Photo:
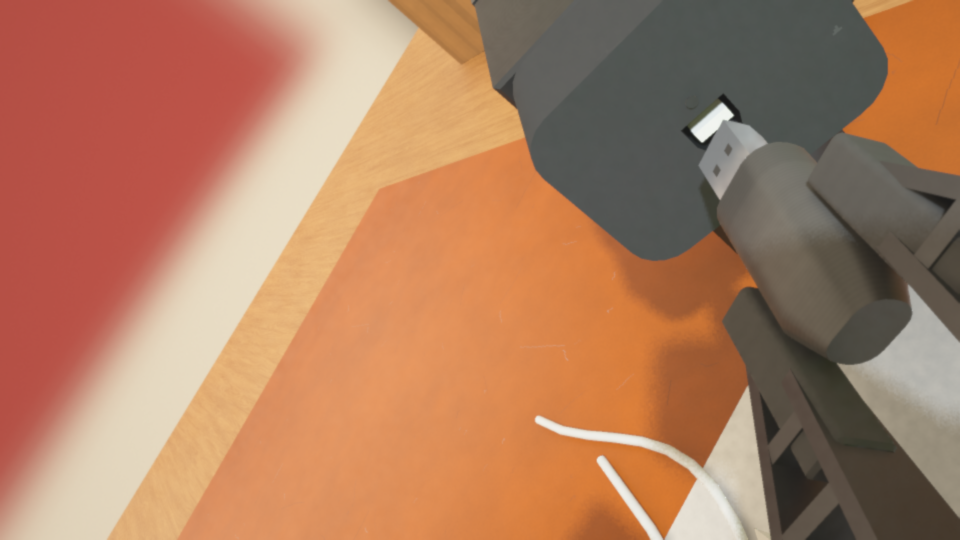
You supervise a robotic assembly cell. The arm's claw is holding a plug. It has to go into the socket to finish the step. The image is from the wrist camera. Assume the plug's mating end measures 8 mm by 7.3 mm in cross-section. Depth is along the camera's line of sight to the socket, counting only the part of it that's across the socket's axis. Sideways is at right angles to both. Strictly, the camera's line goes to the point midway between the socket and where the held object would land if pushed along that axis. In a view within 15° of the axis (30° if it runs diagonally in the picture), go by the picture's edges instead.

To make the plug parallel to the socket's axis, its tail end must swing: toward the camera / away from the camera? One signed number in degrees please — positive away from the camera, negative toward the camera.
-1

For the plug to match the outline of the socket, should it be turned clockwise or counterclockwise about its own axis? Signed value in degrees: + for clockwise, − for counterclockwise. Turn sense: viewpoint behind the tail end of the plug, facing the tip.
28

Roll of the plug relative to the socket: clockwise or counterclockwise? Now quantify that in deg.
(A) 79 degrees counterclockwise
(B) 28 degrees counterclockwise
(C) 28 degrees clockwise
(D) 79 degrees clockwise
B

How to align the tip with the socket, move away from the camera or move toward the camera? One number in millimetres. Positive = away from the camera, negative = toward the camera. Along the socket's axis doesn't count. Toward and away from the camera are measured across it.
0.9

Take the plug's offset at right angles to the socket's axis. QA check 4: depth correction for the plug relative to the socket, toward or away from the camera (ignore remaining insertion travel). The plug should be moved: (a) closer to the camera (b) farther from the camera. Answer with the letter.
b

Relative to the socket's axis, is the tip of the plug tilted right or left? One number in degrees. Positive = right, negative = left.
2

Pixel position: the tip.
(731, 147)

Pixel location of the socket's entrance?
(715, 126)

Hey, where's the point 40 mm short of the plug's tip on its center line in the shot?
(863, 327)

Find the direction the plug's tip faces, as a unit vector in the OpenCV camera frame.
[-0.04, -0.62, 0.78]

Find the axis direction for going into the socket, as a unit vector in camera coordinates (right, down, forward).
[-0.06, -0.59, 0.80]

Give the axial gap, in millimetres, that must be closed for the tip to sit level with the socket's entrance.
8.6 mm

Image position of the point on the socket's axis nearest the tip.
(735, 149)

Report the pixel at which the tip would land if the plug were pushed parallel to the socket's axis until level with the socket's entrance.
(711, 124)

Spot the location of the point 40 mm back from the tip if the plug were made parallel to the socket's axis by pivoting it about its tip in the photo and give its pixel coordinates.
(877, 315)
